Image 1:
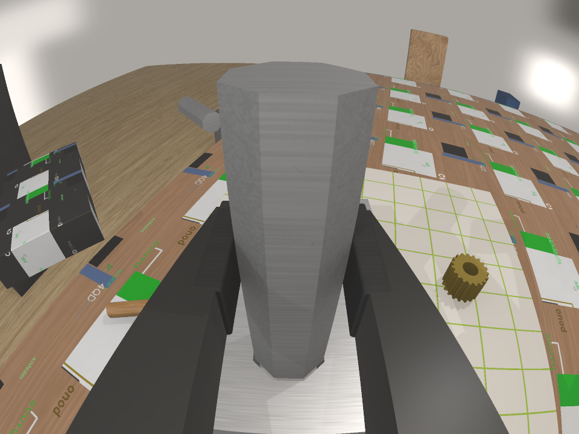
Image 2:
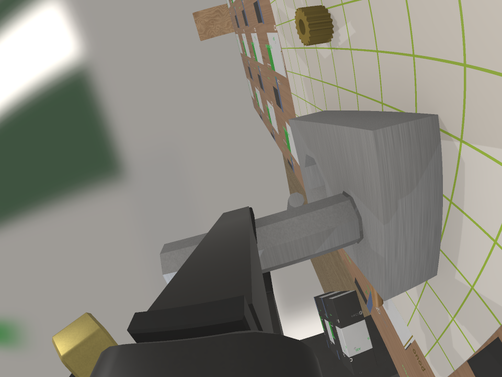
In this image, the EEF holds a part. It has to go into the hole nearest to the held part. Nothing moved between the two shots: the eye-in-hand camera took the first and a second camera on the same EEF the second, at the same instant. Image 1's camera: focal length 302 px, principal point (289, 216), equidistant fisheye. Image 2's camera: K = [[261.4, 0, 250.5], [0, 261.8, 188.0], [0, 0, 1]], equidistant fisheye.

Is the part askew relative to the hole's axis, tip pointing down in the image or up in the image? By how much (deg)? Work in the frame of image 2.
0 degrees
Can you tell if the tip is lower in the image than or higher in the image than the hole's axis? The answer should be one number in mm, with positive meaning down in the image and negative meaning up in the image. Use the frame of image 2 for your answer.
0.1
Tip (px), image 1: (289, 348)
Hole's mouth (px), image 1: (288, 348)
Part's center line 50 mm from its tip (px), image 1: (291, 278)
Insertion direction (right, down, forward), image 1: [-0.01, 0.77, 0.63]
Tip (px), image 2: (348, 218)
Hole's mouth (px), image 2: (351, 217)
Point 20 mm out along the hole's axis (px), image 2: (320, 227)
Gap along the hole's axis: 2.0 mm
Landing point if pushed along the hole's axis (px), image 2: (351, 217)
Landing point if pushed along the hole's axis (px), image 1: (289, 349)
